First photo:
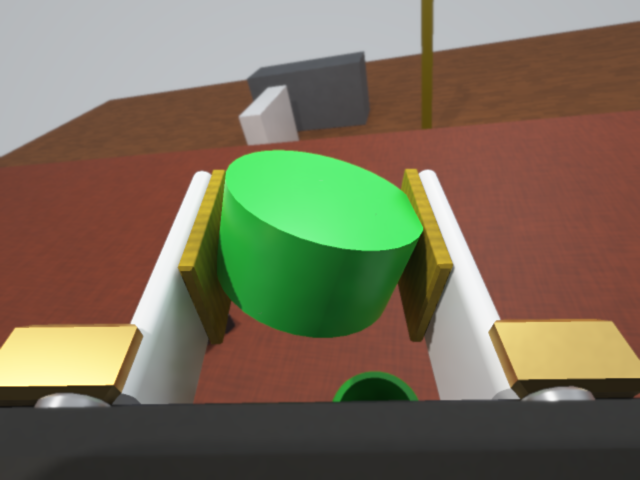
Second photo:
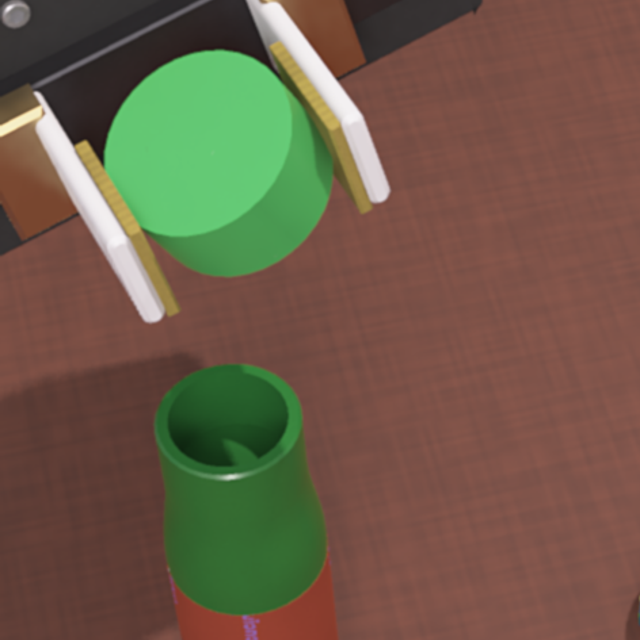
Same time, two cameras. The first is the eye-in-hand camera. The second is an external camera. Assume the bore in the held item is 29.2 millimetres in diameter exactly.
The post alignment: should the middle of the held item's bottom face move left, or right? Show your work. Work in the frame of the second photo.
Lower end at x=242, y=186, post at x=228, y=418
Gap along the axis ≈ 61.0 mm
Pushed straight on, it lands at x=270, y=404
Its miss has a component of 43.5 px right
Scale that way ≈ 5.34 px/mm
Offset = 43.5 / 5.34 = 8.1 mm
=> left
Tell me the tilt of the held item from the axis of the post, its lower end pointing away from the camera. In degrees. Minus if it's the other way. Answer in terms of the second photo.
+14
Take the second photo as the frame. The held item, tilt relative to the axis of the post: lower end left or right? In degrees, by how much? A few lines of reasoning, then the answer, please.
Lower end at x=242, y=186
10 mm back along its center line: x=217, y=161
If it were straight, that would be at x=237, y=145
The difference has a component of 22.1 px left
At about 6.03 px/mm, that's 22.1 / 6.03 = 3.7 mm
Its top leans asin(3.7 / 10) = 22° that way, so its lower end points right
=> 22° right
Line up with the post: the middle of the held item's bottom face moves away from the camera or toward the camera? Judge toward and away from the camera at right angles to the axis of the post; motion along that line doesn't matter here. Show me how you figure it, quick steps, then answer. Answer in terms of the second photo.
The second photo: lower end at x=242, y=186, post at x=228, y=418
The first photo: lower end at x=305, y=270, post at x=374, y=413
Let g be the gap along the axis, d the offset away from the second photo's camera, and s the offset to the right in the second photo
s ≈ 8.1 mm
In the second photo it looks 39.1 mm out along the axis: 0.62 g + 0.79 d - 0.01 s = 39.1
In the first photo it looks 26.3 mm out along the axis: 0.42 g - 0.85 d + 0.33 s = 26.3
Solving: g = 60.5 mm, d = 2.1 mm
=> toward
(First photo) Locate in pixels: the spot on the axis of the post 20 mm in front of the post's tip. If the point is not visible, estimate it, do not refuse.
x=368, y=378
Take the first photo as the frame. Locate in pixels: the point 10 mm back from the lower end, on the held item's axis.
x=317, y=228
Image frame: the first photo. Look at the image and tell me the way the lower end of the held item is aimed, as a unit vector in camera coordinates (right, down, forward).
[-0.24, 0.81, 0.53]
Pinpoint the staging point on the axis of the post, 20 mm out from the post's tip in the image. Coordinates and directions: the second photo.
x=218, y=352
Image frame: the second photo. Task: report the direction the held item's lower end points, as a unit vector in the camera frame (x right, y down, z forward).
[0.28, 0.34, 0.90]
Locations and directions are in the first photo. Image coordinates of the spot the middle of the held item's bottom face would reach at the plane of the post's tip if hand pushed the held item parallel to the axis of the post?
x=347, y=413
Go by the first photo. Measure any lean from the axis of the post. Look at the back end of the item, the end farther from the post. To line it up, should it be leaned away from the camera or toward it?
Toward it
